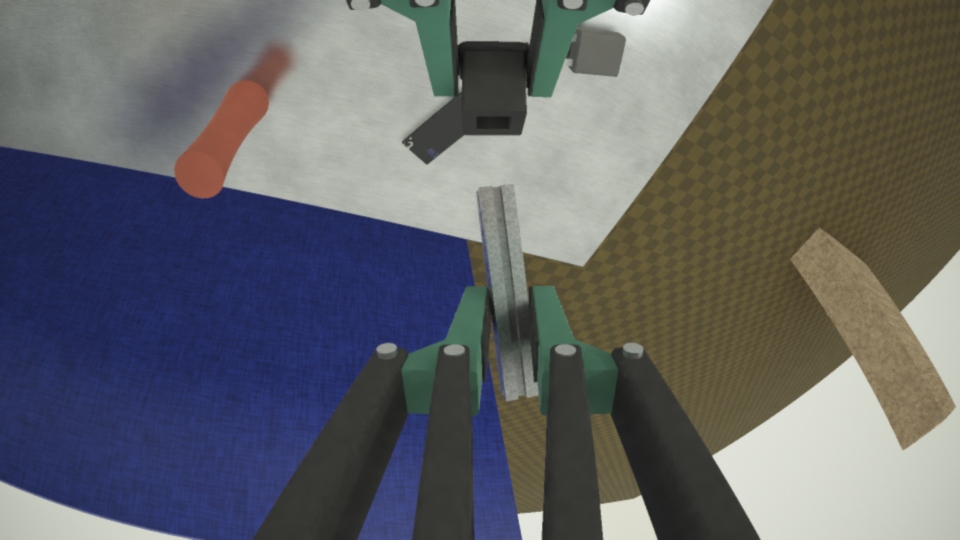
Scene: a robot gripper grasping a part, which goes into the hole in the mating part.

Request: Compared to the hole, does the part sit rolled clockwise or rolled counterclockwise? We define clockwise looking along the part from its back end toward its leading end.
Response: clockwise
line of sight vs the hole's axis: 66°
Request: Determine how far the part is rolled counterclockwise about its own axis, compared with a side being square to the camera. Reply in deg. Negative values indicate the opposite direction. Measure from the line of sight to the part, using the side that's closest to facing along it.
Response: -9
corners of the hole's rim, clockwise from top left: (476, 116), (511, 117), (508, 130), (476, 130)
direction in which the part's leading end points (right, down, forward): [-0.13, -0.99, -0.07]
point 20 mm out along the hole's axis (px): (494, 185)
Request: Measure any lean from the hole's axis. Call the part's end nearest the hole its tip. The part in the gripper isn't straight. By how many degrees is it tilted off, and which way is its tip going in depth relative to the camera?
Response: 8°, tip toward the camera
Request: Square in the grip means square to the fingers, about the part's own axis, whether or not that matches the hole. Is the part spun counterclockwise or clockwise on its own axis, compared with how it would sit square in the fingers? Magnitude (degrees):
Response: 10° clockwise
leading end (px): (494, 188)
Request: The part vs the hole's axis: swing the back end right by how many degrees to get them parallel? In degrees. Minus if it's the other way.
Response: -7
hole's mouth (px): (493, 123)
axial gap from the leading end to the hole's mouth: 20.9 mm
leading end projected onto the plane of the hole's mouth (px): (493, 123)
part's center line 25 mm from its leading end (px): (504, 271)
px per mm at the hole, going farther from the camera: 1.3
